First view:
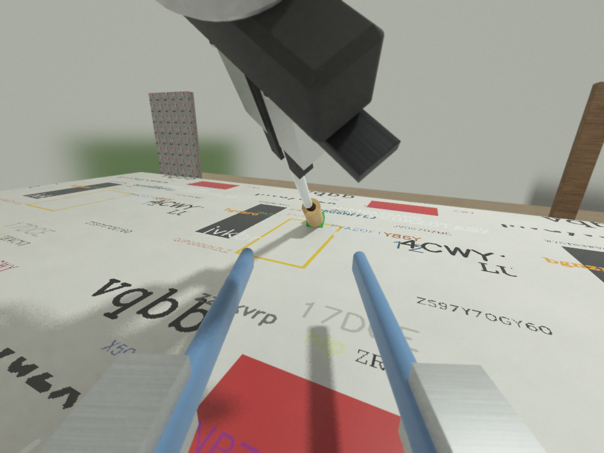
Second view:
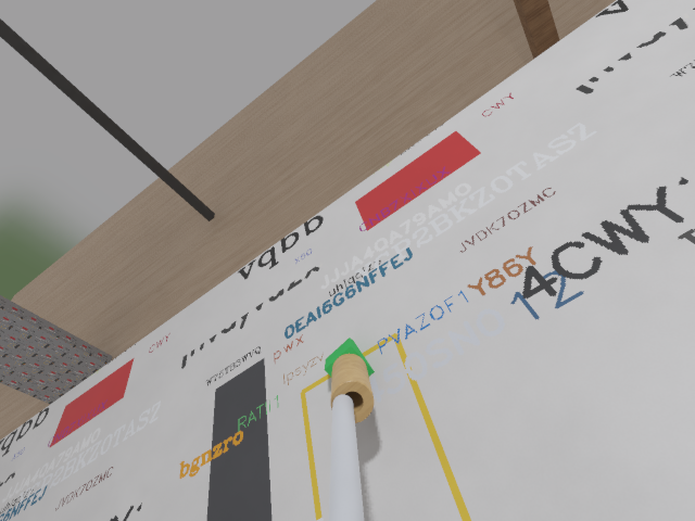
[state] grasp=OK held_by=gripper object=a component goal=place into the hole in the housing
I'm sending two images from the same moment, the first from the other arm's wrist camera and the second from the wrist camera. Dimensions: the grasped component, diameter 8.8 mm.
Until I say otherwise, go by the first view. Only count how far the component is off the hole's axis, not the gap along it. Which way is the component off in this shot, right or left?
It's off to the left.
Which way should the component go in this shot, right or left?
It should go right.
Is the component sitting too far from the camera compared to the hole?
Yes
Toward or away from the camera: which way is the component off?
Away from the camera
